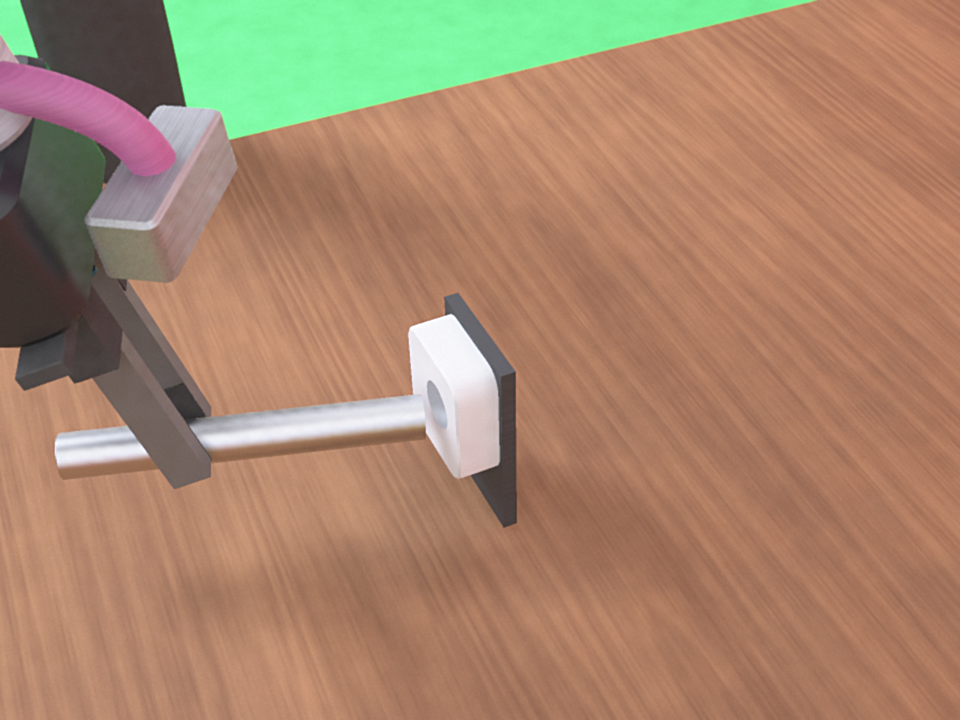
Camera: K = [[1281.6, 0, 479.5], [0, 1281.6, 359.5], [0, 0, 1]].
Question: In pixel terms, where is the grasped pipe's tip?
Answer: x=423, y=416
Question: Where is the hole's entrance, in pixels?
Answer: x=437, y=404
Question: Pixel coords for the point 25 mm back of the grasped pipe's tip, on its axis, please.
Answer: x=357, y=424
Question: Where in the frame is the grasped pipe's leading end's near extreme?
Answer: x=424, y=415
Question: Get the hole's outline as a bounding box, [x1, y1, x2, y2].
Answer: [426, 380, 447, 429]
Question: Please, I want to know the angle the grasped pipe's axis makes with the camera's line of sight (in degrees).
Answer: 87
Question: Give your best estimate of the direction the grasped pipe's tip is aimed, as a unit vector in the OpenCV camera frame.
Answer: [0.99, -0.10, 0.11]
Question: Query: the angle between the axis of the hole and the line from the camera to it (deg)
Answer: 75
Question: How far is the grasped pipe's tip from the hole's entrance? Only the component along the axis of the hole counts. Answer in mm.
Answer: 5 mm
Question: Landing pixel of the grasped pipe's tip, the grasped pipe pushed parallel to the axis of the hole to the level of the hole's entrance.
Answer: x=435, y=412
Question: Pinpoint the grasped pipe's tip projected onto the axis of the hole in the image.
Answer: x=425, y=408
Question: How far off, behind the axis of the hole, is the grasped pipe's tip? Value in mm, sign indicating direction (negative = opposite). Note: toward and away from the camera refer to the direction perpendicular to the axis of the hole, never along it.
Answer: 6
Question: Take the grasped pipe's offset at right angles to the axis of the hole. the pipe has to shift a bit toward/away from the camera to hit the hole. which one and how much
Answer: toward, 6 mm
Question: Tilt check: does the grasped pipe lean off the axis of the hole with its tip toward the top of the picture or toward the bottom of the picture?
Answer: down
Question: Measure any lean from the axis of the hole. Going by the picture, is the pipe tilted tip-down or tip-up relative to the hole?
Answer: tip-down
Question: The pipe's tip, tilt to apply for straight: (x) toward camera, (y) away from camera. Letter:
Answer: y
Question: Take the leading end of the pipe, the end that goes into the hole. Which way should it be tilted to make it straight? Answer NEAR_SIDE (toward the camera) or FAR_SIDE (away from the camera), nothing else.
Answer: FAR_SIDE
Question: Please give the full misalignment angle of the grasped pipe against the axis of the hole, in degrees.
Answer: 16
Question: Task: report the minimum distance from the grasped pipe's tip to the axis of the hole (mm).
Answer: 7
